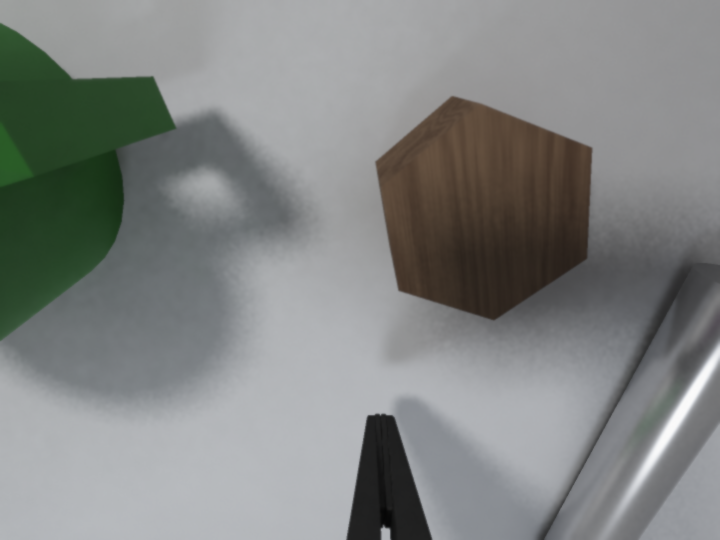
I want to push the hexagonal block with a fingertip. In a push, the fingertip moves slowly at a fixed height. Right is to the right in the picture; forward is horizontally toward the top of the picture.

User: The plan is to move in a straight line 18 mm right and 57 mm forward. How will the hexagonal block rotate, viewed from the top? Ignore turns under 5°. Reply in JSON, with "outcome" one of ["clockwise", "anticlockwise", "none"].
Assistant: {"outcome": "none"}
